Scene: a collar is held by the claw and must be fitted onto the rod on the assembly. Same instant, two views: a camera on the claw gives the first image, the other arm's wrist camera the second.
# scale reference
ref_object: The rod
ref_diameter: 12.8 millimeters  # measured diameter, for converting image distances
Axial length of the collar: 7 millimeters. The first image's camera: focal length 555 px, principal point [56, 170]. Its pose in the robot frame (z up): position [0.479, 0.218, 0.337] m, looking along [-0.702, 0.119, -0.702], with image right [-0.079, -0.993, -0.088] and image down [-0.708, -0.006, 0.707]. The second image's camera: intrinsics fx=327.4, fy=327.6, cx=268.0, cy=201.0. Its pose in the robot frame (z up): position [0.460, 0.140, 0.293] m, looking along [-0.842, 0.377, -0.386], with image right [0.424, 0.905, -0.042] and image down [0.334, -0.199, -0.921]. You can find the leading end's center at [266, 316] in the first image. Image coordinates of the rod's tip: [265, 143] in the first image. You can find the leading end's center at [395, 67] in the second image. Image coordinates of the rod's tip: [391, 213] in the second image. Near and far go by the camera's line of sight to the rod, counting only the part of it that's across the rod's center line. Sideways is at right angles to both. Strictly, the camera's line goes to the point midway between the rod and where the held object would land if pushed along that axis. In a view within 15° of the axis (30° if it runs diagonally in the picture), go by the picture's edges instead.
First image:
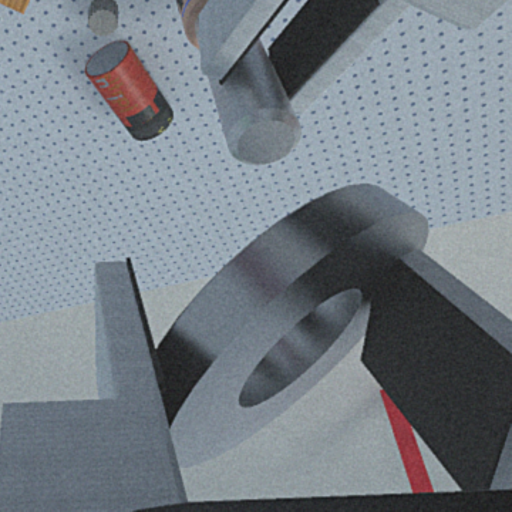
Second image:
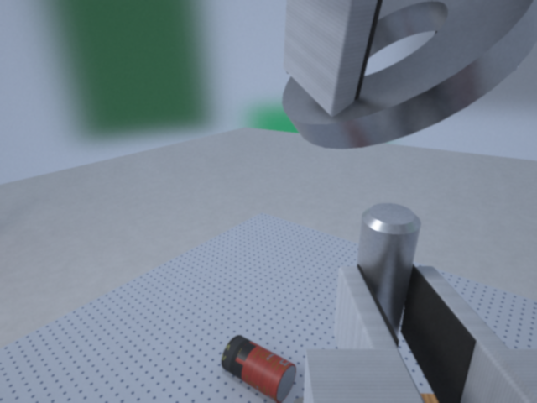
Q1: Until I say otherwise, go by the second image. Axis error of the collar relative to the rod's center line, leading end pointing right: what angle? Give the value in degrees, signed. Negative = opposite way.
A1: +24.6

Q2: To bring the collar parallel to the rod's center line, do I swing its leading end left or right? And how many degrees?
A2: Left, 24.6°

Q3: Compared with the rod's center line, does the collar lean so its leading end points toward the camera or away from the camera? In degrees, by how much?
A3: Away, 24.4°

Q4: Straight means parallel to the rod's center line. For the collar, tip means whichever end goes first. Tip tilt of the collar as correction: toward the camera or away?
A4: As correction, the tip should be tilted 24.4° toward the camera.

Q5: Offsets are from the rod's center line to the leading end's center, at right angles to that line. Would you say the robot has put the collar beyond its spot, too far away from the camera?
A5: Yes

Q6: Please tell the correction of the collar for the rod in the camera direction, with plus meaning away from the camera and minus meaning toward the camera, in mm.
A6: -10.3 mm
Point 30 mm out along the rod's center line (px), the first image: [315, 276]
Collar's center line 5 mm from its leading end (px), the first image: [292, 342]
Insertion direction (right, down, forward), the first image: [0.06, -0.65, 0.76]
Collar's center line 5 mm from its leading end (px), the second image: [387, 46]
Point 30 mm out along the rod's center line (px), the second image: [413, 71]
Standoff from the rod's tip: 29.7 mm
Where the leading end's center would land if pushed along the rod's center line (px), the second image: [378, 192]
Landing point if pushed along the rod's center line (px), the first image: [230, 184]
